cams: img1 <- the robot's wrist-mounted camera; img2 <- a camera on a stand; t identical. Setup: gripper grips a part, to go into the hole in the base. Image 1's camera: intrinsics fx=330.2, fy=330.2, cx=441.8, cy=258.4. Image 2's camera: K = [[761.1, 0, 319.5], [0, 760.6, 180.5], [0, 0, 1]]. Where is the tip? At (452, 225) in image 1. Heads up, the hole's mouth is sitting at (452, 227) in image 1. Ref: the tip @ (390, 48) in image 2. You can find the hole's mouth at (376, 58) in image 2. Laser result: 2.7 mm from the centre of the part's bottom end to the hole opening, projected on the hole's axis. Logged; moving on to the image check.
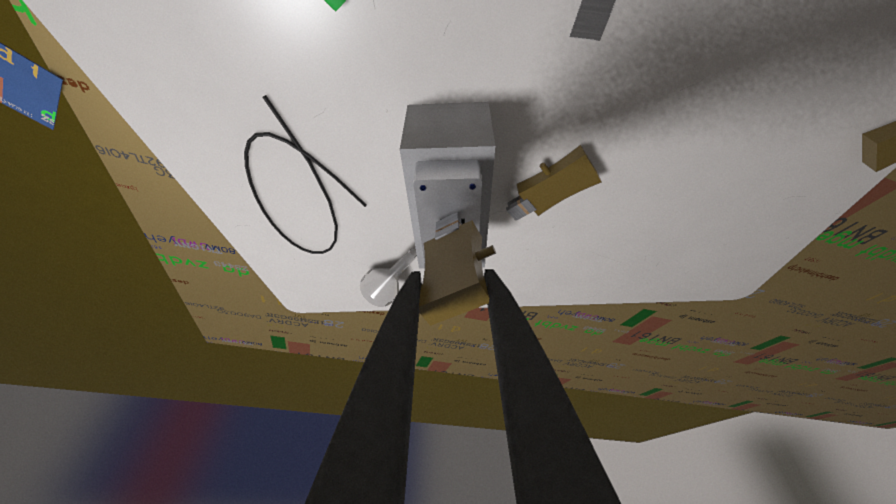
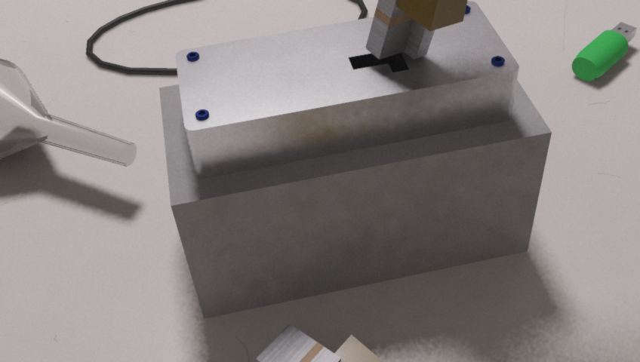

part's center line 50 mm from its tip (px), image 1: (452, 272)
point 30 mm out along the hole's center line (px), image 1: (453, 262)
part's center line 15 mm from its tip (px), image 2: (403, 5)
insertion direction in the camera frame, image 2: [0.06, 0.71, 0.71]
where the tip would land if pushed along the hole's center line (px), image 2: (390, 56)
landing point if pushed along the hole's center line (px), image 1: (452, 222)

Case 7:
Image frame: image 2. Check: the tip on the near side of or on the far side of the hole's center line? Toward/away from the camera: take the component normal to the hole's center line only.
far side

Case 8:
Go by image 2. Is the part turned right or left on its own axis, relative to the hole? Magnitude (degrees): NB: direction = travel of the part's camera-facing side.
right, 27.1°

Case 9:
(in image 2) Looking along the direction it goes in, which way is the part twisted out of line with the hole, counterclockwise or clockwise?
It's twisted 27.1° counterclockwise out of line.

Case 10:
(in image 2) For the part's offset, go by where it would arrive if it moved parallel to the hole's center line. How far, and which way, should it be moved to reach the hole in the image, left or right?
4.3 mm left

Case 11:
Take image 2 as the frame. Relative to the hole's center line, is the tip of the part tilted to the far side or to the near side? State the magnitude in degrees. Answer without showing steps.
near side, 3.5°

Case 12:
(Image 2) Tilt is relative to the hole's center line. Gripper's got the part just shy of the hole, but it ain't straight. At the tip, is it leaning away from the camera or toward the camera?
Toward

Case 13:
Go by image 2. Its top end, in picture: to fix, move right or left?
left

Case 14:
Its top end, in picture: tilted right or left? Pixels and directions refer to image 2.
right
